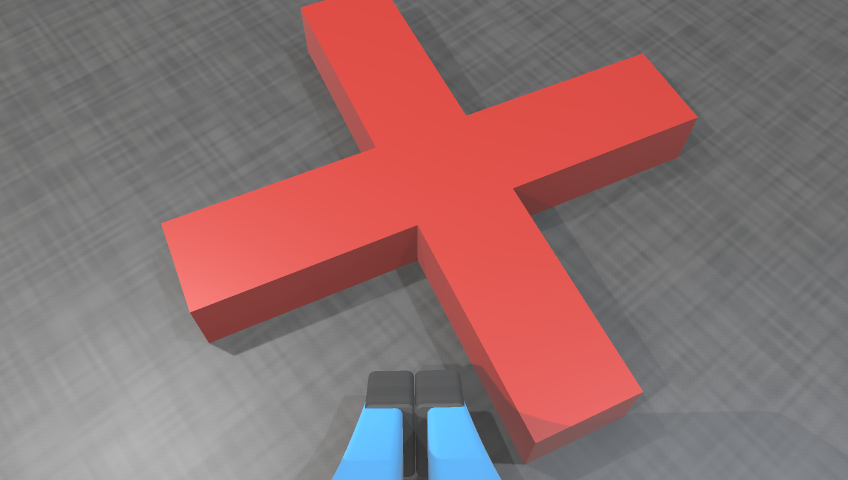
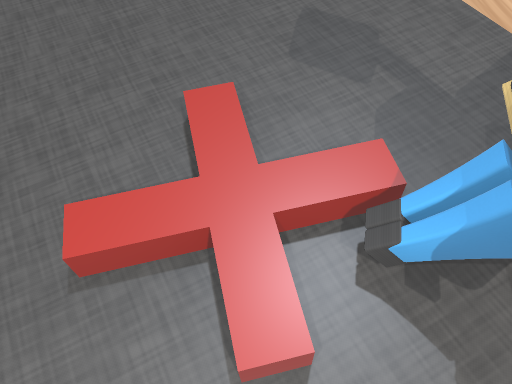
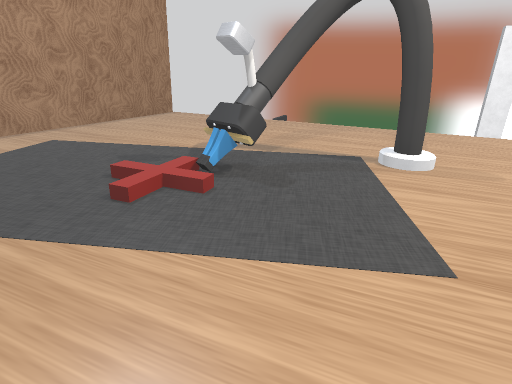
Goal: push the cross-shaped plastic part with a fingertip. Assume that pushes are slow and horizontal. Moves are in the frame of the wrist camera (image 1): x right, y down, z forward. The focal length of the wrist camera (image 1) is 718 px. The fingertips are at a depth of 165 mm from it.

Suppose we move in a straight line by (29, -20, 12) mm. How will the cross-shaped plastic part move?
It slides, and turns counterclockwise by about 20° (seen from above).

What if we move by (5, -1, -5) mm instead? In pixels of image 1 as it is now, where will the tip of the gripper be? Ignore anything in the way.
(436, 405)

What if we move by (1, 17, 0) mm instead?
(419, 476)

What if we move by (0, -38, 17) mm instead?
(415, 239)
